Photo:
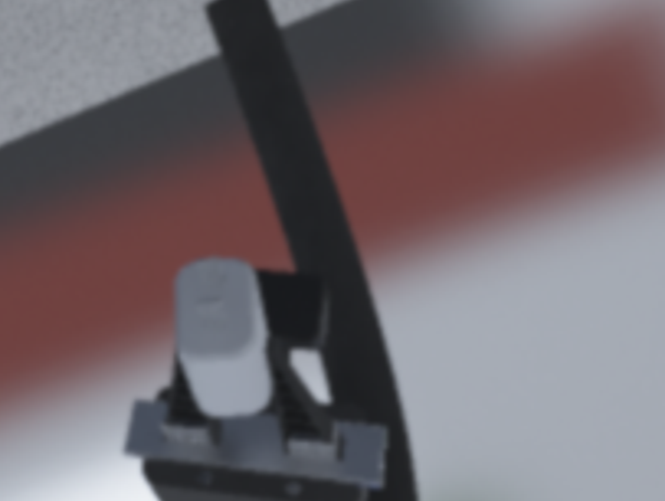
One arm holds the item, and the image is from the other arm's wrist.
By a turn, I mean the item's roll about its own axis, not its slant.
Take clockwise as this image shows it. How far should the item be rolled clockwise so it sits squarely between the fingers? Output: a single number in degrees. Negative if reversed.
11

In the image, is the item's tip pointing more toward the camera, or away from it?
toward
